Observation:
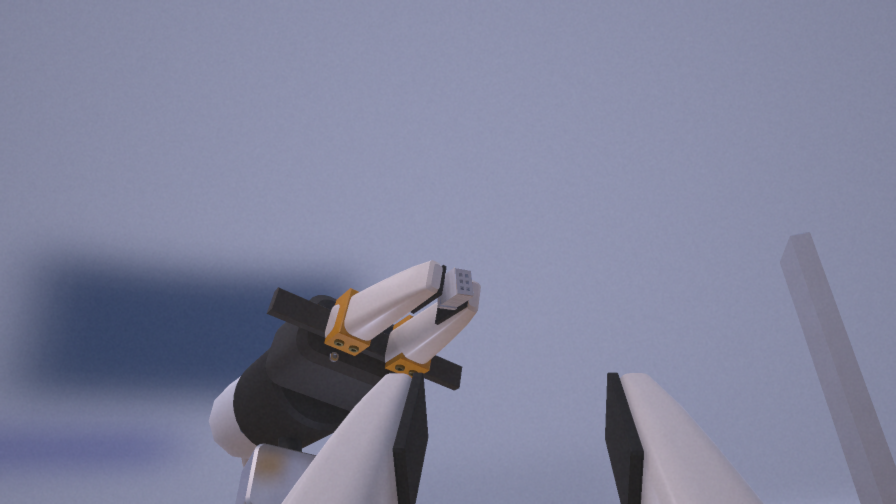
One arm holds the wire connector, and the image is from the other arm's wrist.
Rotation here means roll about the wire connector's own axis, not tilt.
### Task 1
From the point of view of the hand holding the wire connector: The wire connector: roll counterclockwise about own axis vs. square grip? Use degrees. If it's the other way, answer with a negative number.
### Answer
-16.3

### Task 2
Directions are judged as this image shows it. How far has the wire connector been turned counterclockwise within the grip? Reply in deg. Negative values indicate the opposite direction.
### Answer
16.3

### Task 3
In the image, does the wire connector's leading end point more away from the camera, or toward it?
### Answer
toward

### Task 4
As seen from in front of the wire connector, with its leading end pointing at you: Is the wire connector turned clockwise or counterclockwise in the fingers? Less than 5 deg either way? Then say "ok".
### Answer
counterclockwise

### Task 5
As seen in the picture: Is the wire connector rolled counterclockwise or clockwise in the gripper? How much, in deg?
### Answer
counterclockwise, 16.3 deg
